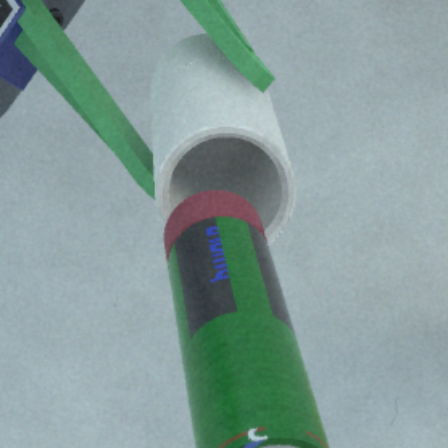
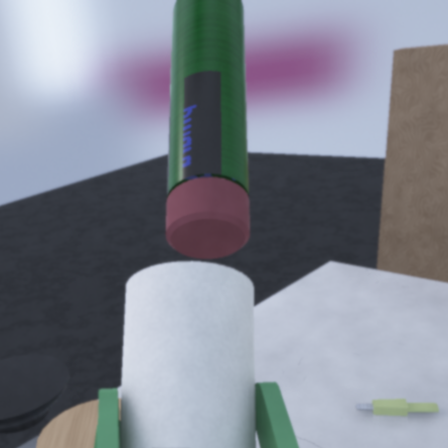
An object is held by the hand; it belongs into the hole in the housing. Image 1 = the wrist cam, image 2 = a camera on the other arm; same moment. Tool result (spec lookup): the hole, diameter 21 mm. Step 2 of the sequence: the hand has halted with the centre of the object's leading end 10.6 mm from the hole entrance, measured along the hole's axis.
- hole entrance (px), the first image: [226, 197]
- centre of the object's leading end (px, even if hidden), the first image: [213, 234]
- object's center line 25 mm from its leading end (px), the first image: [231, 316]
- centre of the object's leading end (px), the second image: [207, 240]
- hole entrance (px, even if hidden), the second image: [189, 288]
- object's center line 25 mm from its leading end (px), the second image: [207, 142]
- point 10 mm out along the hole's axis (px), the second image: [190, 244]
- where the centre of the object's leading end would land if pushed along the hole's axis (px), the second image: [207, 287]
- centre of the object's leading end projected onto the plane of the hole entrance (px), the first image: [209, 207]
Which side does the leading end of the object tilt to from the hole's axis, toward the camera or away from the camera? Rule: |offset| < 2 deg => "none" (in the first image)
toward
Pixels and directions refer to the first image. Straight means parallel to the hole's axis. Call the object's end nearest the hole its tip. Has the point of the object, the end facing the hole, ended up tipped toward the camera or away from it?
Toward the camera
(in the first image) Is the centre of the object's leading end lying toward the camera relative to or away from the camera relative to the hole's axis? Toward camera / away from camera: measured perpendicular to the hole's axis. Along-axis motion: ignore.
away
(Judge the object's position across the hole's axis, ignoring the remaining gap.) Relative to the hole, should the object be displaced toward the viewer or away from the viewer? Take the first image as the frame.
Toward the viewer
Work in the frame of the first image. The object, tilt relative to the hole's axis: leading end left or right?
left
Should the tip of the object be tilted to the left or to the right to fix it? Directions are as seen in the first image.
The tip should be tilted to the right.
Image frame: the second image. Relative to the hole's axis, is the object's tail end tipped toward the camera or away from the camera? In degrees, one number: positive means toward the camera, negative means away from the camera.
-4
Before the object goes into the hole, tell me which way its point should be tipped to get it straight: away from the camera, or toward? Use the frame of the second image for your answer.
Away
